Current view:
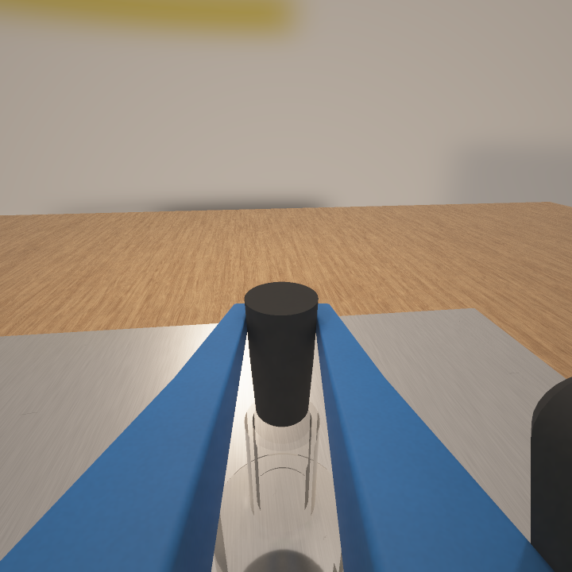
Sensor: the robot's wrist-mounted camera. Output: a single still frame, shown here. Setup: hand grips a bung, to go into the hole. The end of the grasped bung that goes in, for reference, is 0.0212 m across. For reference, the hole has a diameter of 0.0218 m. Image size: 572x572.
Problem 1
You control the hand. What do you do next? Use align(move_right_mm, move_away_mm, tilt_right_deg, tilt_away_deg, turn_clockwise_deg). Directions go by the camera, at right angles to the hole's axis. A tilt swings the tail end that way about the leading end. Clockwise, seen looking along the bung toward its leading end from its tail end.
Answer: align(0.0, 0.0, 0, 0, 0)
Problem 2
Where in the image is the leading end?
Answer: (282, 405)
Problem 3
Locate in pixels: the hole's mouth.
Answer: (282, 418)
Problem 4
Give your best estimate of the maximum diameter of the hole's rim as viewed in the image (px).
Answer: 59
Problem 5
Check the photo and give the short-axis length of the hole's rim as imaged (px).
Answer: 46
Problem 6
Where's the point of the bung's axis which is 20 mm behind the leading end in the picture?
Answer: (281, 360)
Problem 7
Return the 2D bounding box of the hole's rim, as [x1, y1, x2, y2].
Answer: [252, 397, 311, 443]
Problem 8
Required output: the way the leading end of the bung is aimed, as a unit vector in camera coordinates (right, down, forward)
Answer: [0.00, 0.91, 0.42]
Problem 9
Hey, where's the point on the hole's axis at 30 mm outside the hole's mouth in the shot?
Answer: (281, 351)
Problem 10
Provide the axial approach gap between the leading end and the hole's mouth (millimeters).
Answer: 6.2
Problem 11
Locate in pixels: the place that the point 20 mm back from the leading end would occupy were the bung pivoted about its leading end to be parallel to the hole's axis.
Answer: (281, 360)
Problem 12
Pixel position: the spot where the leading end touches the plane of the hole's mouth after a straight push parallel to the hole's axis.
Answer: (282, 418)
